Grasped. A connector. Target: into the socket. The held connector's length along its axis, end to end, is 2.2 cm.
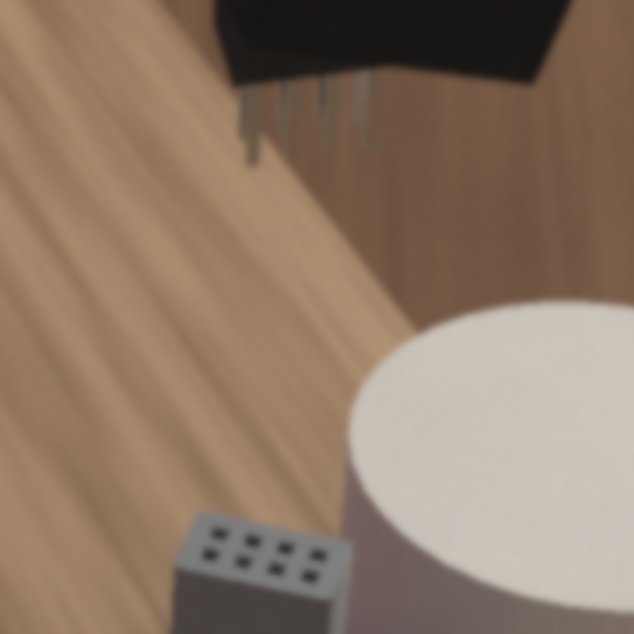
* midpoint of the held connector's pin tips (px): (306, 142)
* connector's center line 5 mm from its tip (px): (308, 79)
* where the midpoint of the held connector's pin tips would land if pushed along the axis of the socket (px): (274, 557)
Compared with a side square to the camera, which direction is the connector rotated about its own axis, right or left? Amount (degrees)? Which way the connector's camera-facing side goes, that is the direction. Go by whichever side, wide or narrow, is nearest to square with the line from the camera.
14° right
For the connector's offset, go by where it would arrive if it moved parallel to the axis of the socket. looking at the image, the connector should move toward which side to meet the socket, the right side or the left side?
the left side
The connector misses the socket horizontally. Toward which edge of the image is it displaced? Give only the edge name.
right
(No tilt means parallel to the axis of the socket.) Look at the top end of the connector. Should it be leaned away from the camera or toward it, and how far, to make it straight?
Away from the camera, 8 degrees
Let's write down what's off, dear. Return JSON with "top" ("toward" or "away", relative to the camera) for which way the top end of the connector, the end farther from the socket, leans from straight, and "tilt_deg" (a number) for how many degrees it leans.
{"top": "toward", "tilt_deg": 8}
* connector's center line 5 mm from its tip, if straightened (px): (311, 73)
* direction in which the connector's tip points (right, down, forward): [0.02, 0.59, 0.81]
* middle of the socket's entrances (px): (263, 554)
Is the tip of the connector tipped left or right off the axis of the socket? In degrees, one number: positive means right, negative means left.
2
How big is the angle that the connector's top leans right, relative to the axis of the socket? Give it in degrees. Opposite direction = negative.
-2
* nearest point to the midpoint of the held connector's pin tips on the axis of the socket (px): (294, 140)
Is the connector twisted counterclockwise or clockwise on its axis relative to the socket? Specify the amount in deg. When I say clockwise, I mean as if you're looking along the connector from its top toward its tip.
27° counterclockwise
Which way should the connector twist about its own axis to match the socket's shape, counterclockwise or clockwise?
clockwise
